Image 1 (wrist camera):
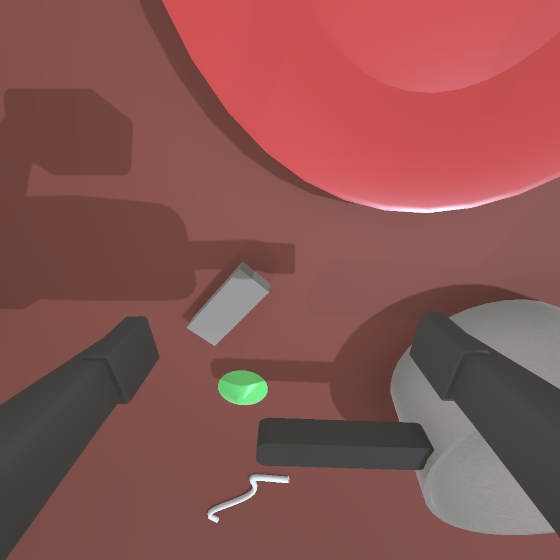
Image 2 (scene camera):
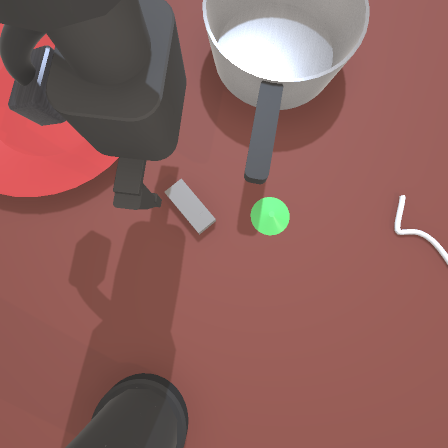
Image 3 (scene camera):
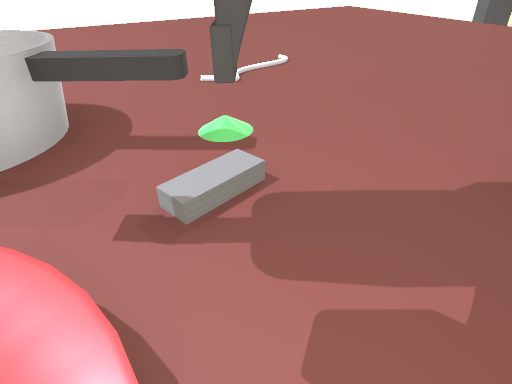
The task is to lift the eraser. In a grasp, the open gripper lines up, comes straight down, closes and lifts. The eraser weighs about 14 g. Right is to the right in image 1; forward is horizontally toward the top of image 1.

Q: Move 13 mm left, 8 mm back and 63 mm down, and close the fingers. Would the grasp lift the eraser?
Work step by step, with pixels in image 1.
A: Open fingertips: (188, 282) and (335, 280)
Their height above the table: 8 mm
Way in: clear.
The fingers overlap it by 5 mm from their tips.
They meet a corner or a slope.
That's too steep for friction to hold.
Answer: No

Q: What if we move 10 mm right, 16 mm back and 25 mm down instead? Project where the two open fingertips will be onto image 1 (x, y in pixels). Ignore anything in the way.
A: (209, 329) and (398, 327)

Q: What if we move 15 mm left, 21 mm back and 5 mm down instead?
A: (136, 369) and (358, 366)
